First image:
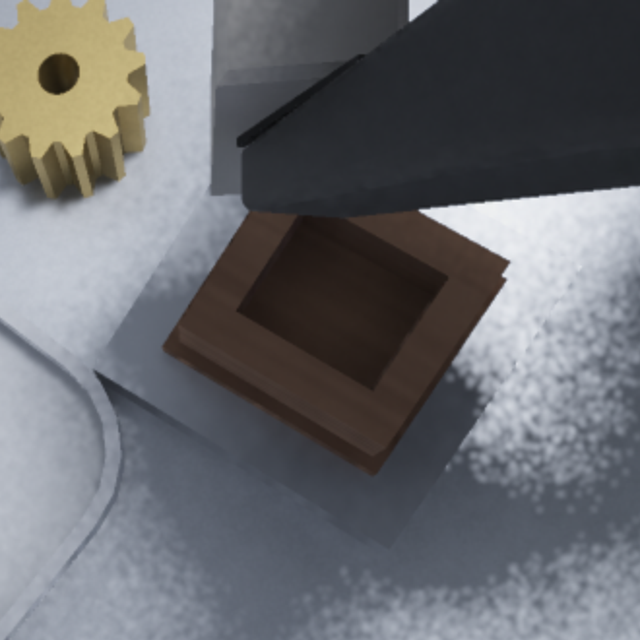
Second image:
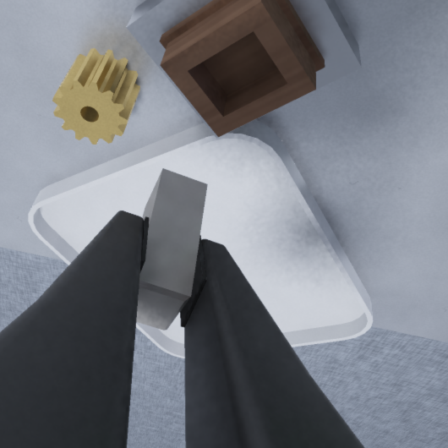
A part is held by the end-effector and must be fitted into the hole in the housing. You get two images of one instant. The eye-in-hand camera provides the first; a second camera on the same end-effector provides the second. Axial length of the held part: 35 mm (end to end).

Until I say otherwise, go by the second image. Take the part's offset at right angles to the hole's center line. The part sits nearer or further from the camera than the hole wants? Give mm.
Further, 9.3 mm.
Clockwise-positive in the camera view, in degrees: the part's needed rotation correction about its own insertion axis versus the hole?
33°
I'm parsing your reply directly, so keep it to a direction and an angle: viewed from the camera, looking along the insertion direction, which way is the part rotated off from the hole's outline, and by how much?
counterclockwise 33°
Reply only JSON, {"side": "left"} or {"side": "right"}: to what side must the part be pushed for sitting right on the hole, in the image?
{"side": "right"}
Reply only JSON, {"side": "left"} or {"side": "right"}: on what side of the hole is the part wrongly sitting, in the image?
{"side": "left"}
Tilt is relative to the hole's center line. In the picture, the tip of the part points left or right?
left
